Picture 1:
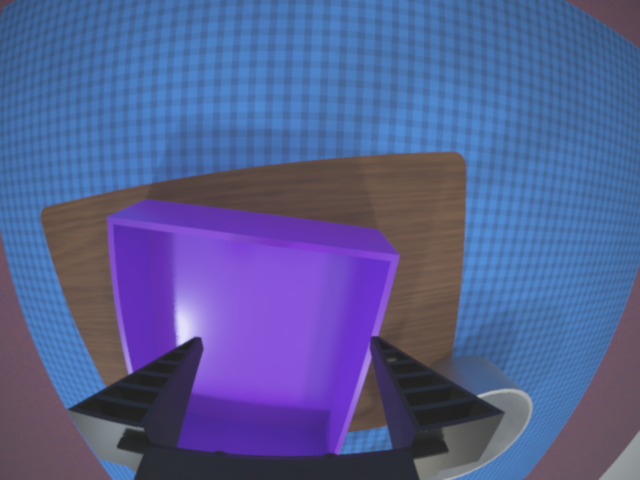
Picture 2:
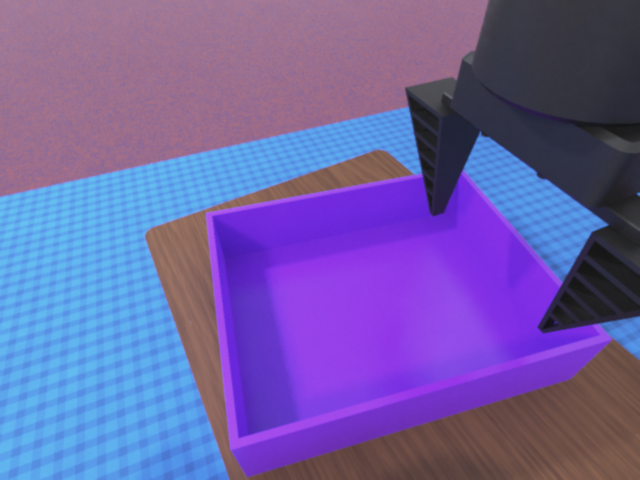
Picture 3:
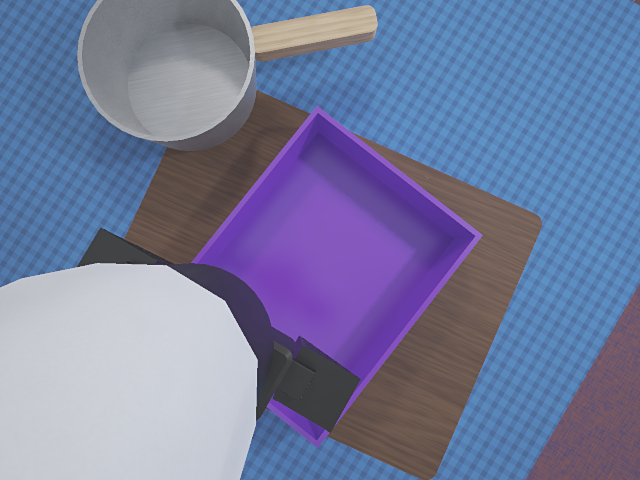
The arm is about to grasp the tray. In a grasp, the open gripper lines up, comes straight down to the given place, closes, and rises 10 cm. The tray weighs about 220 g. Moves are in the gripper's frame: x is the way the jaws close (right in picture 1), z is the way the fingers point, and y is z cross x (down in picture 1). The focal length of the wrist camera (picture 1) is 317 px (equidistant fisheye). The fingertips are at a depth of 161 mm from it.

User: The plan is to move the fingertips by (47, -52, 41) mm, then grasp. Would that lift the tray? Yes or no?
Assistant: No

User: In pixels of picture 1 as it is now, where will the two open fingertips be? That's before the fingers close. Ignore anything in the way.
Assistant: (287, 229) and (435, 228)

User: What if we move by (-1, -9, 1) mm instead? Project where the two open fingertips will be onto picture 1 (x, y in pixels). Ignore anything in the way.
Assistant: (198, 327) and (369, 327)

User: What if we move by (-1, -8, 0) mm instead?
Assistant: (198, 331) and (369, 330)

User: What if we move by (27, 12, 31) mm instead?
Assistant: (258, 331) and (399, 327)

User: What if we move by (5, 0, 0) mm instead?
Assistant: (211, 343) and (379, 341)
